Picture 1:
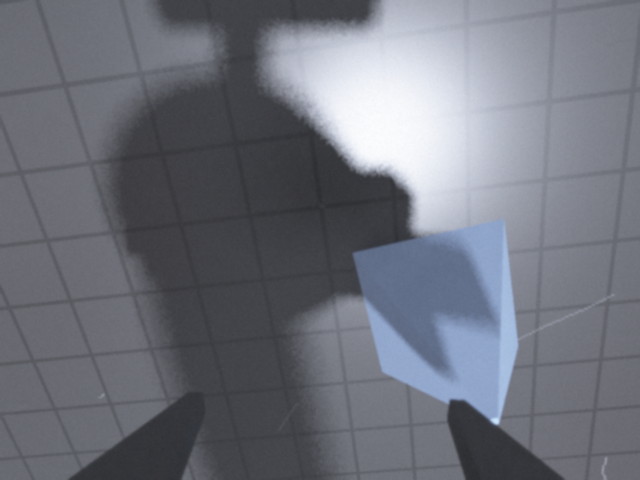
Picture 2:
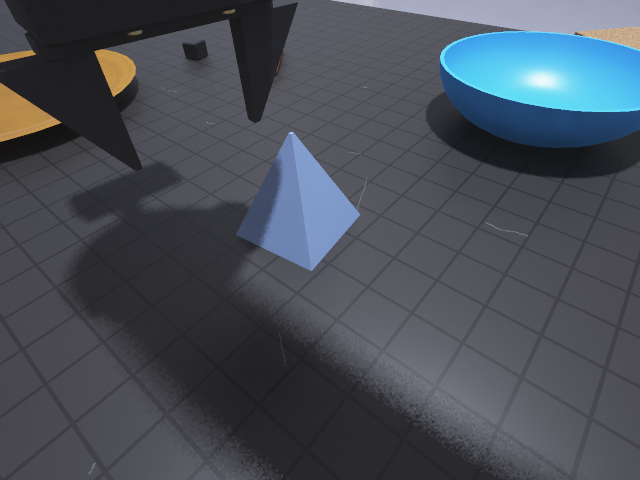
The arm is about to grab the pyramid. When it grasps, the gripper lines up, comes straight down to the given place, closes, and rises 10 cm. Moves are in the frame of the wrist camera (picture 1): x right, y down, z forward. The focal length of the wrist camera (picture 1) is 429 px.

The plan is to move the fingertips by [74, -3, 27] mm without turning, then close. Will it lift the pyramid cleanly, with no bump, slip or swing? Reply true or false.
false
